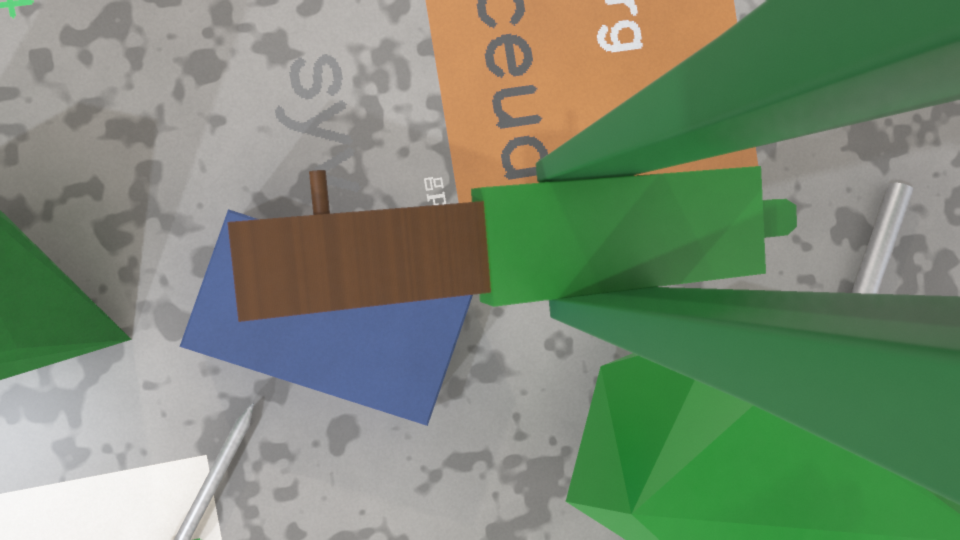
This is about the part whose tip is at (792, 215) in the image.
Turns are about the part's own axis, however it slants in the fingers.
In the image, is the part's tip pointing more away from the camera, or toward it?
away
